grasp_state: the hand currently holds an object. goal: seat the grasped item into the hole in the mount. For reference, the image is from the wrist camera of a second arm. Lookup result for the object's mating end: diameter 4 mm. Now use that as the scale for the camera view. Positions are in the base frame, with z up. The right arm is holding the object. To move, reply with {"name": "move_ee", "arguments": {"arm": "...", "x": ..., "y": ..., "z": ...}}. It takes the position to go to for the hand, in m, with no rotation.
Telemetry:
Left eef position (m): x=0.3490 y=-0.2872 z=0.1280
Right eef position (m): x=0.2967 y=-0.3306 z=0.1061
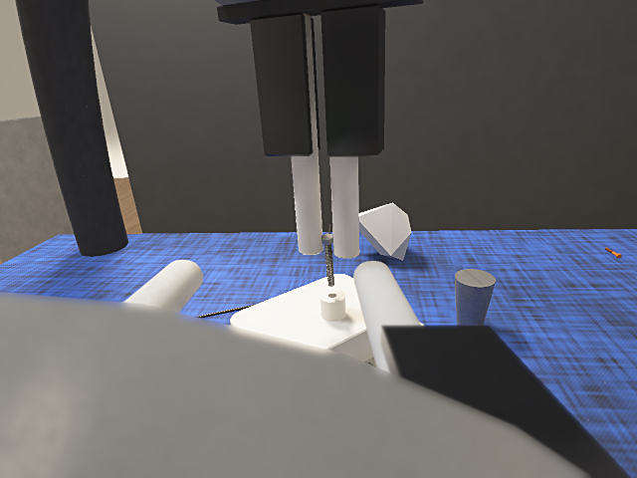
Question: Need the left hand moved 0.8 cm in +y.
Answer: {"name": "move_ee", "arguments": {"arm": "left", "x": 0.3490, "y": -0.2792, "z": 0.1280}}
